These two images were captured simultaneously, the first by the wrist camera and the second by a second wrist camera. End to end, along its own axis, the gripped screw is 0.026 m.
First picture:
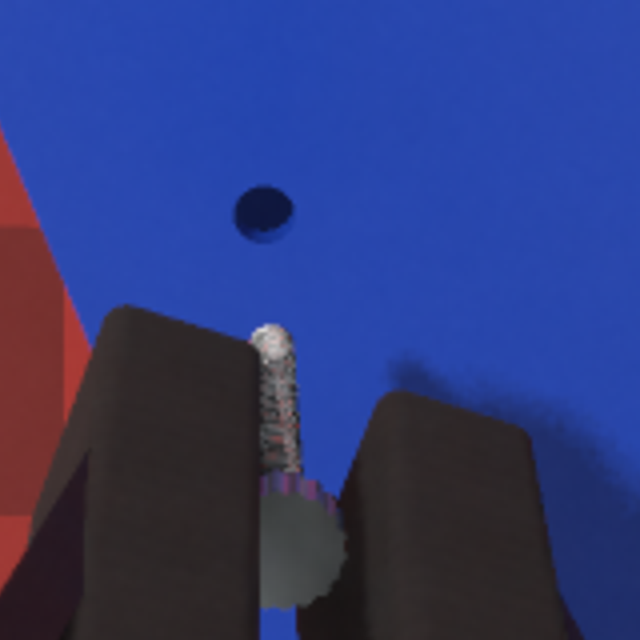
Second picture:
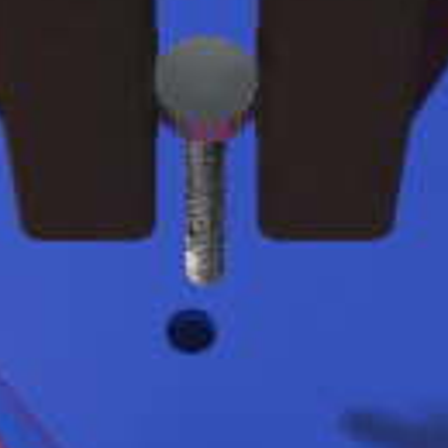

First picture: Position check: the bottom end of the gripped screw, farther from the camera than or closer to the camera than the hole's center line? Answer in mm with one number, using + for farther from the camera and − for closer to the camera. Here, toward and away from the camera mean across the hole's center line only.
2.8
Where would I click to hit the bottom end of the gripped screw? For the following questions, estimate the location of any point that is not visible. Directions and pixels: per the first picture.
(271, 344)
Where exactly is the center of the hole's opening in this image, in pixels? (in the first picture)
(264, 214)
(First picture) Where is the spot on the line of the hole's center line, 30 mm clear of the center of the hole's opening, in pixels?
(272, 407)
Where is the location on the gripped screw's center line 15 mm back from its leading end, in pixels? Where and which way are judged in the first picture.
(276, 453)
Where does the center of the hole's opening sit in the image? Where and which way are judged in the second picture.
(191, 331)
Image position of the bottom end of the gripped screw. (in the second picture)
(205, 270)
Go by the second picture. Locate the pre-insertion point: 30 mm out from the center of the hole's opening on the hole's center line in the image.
(189, 140)
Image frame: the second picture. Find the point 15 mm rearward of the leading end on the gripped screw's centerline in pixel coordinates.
(205, 168)
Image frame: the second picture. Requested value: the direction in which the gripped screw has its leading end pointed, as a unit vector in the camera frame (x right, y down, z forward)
[0.00, 0.48, 0.88]
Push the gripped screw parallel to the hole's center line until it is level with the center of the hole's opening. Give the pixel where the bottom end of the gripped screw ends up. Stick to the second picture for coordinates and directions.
(205, 358)
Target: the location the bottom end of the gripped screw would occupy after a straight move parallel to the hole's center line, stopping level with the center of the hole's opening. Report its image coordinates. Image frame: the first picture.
(267, 252)
